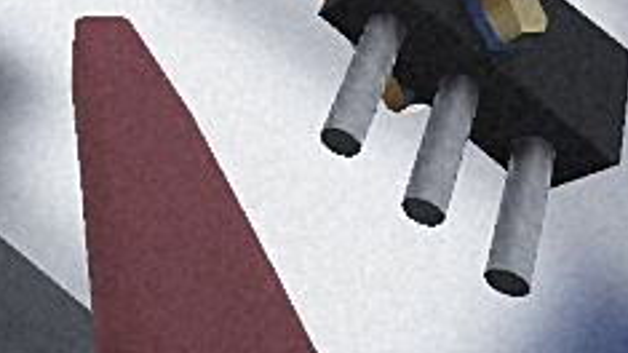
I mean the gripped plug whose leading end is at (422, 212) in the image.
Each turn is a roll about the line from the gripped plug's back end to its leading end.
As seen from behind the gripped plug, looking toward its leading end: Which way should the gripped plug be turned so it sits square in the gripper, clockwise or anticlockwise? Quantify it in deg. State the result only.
clockwise, 5°
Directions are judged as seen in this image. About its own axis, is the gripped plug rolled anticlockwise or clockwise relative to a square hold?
clockwise
